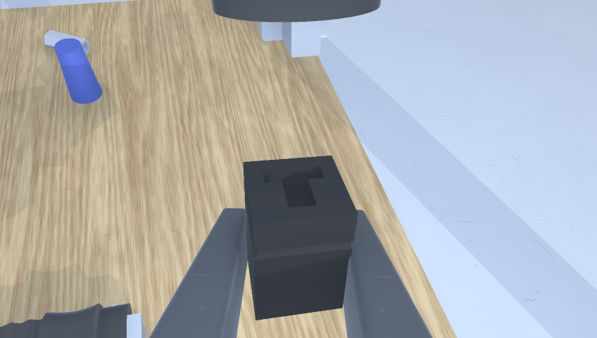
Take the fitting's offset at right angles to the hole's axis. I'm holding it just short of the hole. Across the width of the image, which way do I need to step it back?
To the right.

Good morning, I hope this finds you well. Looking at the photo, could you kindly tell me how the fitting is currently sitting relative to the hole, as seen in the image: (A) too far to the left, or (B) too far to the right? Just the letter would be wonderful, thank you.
A

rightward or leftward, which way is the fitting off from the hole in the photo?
leftward

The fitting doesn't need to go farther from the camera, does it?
No, it doesn't.
